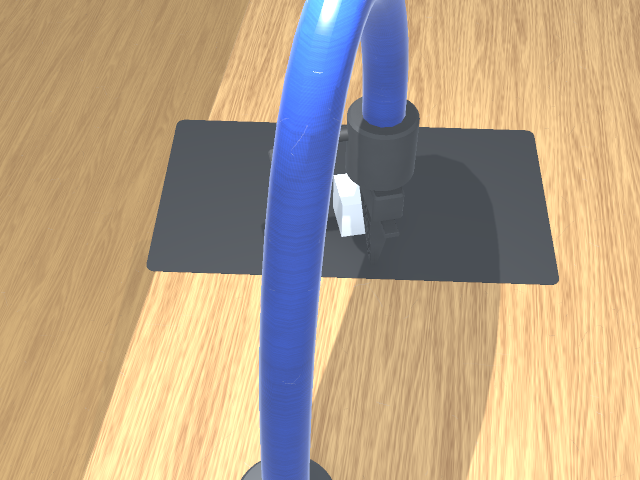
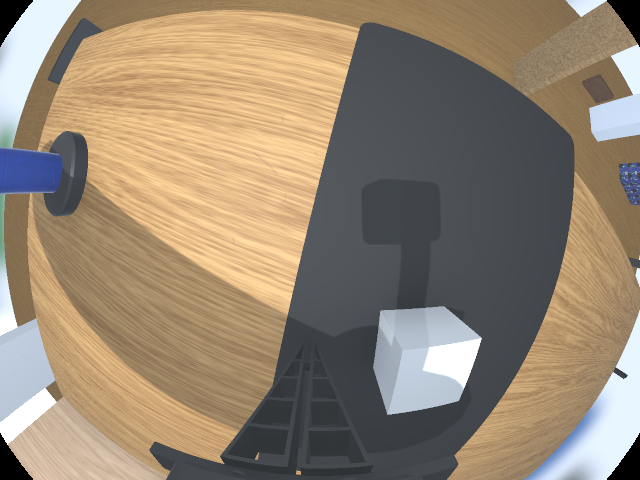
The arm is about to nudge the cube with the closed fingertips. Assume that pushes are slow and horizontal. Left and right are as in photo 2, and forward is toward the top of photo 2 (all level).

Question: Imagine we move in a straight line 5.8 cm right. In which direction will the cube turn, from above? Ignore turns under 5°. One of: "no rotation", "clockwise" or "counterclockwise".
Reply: no rotation

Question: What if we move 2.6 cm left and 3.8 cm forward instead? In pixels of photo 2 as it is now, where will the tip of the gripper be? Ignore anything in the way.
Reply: (267, 293)
